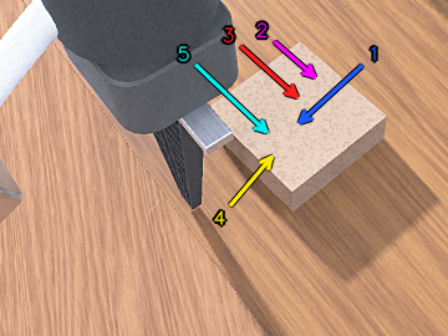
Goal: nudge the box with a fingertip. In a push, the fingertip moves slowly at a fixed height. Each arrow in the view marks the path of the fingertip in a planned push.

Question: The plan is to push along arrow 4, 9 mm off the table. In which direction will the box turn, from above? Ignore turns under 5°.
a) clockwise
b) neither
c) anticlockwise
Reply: b
